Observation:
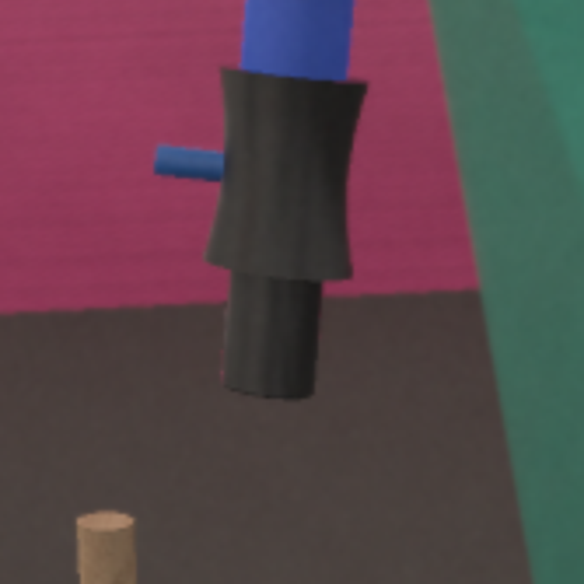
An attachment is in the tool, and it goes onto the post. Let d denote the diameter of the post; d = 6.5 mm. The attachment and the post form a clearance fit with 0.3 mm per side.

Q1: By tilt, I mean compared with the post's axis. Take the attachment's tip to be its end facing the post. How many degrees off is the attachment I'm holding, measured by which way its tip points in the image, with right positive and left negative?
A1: -8°
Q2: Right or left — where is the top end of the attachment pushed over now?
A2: It is pushed over to the right.
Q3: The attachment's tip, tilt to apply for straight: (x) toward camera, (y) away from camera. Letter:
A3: y
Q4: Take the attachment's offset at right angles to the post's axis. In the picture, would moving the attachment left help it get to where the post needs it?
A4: Yes
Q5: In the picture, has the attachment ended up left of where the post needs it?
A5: No
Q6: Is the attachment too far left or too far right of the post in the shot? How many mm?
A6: Right, 19 mm
